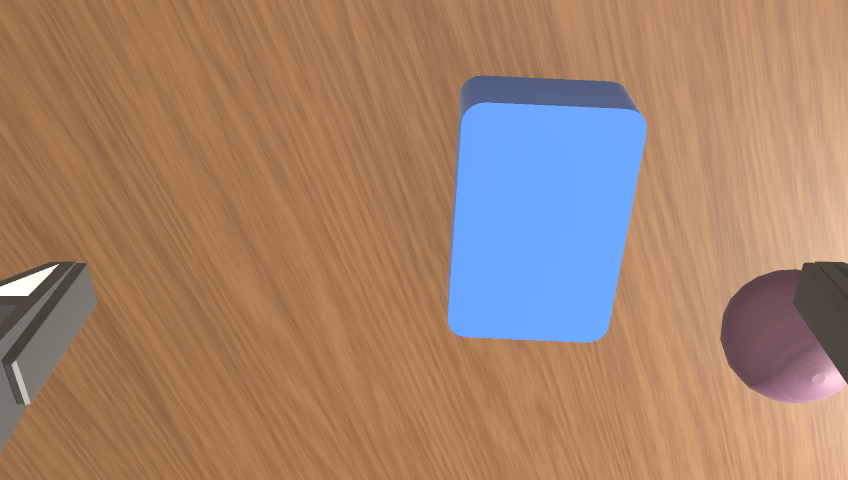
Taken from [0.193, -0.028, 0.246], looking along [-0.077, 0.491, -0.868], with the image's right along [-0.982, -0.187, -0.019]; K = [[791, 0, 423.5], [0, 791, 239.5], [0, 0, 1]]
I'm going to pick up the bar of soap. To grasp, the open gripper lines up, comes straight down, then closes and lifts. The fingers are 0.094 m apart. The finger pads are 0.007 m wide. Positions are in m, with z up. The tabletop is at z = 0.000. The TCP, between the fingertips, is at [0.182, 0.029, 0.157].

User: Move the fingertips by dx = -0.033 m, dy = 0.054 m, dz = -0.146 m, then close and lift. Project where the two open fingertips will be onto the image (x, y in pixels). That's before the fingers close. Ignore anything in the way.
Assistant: [364, 193] and [649, 193]

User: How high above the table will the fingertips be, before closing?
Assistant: 0.011 m

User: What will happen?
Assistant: It's held firmly, and lifts cleanly.

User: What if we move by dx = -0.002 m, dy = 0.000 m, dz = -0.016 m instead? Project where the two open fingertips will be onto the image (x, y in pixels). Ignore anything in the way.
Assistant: [151, 227] and [769, 226]
